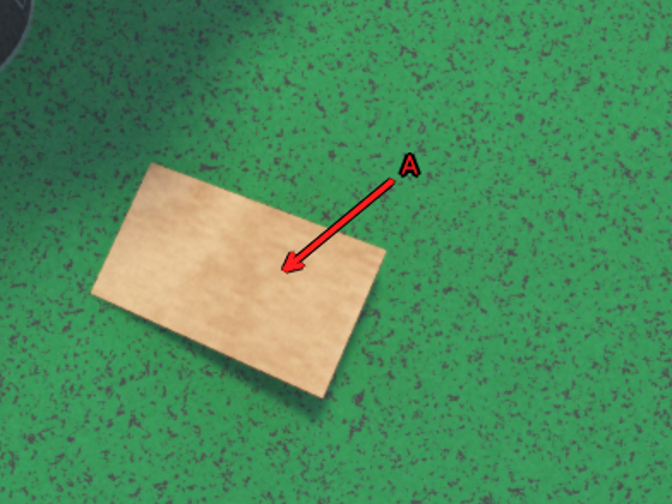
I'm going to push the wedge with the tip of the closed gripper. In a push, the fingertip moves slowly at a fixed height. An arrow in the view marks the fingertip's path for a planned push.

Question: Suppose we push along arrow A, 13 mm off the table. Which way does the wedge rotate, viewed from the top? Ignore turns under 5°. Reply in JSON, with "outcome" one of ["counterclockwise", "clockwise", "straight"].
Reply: {"outcome": "straight"}
